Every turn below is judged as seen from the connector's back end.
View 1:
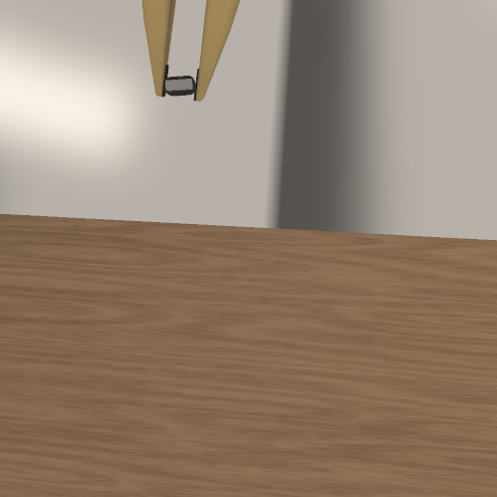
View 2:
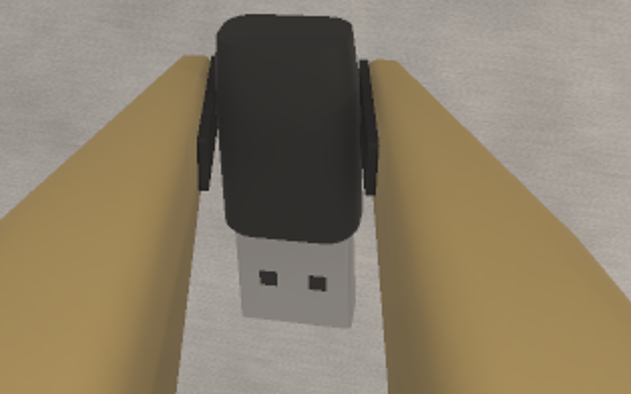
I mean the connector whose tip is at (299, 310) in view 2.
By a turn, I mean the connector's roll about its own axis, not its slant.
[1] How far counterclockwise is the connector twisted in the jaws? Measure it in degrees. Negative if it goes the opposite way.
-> -11
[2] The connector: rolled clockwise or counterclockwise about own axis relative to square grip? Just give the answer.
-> Clockwise
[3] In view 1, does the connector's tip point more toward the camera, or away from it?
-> Toward
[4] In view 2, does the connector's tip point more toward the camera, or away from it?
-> Away
